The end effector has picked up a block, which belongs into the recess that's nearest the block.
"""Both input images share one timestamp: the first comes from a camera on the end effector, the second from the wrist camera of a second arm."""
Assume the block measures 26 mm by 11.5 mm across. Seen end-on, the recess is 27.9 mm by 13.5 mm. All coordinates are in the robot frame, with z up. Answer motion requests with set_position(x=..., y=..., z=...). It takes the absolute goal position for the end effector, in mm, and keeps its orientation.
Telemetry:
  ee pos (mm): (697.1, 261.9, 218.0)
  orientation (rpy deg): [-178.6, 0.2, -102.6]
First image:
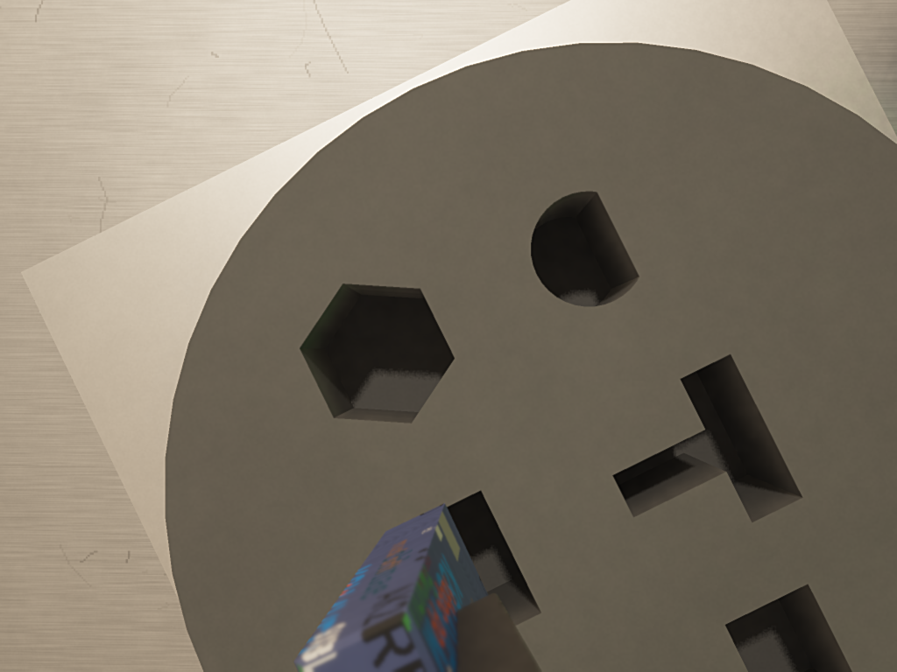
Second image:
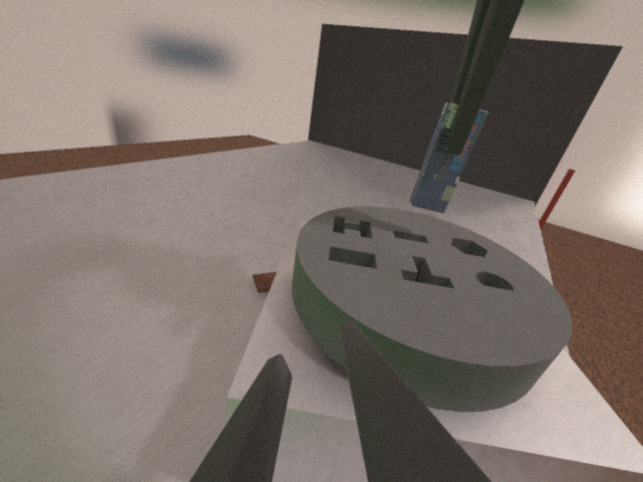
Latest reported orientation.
[-178.6, 0.2, -102.6]
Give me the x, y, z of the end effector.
(697.1, 261.9, 218.0)
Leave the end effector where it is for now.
set_position(x=697.1, y=261.9, z=218.0)
